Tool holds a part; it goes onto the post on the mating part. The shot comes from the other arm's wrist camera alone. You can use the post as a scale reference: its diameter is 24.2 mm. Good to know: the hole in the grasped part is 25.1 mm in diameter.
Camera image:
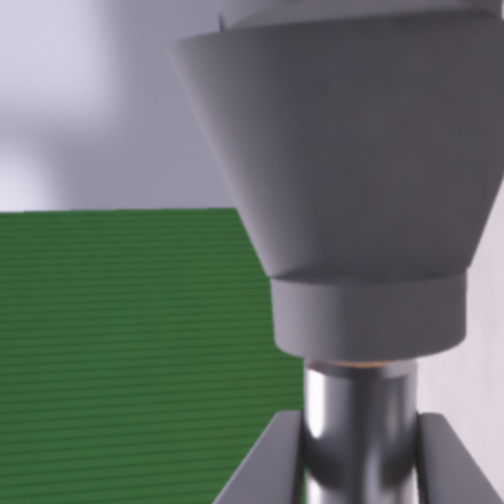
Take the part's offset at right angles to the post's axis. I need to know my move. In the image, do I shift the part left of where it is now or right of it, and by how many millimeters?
Left of it, 1.7 mm

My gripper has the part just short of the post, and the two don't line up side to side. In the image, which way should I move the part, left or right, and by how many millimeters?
Left, 1.7 mm

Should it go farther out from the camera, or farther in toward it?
Farther out from the camera, 22.2 mm.

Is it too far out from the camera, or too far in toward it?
Too far in toward the camera, 22.2 mm.

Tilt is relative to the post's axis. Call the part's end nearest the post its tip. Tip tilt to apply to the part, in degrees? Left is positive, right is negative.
+2.5°

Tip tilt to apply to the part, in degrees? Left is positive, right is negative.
+2.5°
